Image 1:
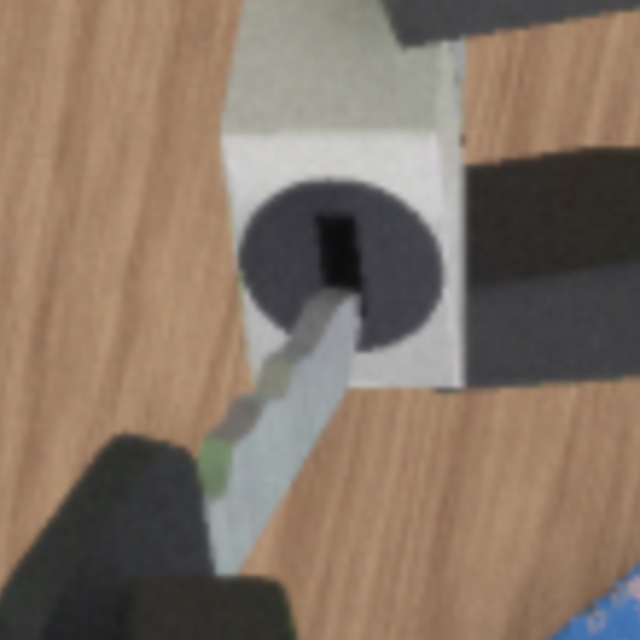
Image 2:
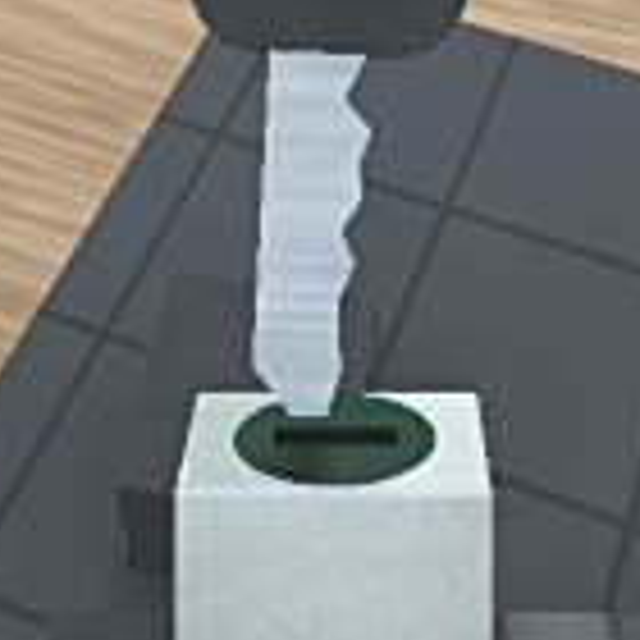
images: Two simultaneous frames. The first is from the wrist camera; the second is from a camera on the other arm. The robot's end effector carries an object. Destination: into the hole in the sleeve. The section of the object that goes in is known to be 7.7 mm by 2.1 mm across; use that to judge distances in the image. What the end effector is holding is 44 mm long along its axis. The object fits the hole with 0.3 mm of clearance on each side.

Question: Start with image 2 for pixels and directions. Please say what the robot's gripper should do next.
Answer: Swing the object's rear end 3 deg to the left and 18 deg nearer to the camera, pivoting on its tip. Shift the object 1.8 mm to the right. Then guide it straight in.
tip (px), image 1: (343, 305)
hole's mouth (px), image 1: (340, 266)
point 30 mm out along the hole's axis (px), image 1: (309, 624)
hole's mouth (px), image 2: (335, 437)
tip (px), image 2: (308, 413)
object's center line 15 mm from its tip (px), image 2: (319, 182)
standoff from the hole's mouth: 1.7 mm
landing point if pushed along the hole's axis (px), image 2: (308, 438)
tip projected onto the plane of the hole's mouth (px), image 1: (344, 289)
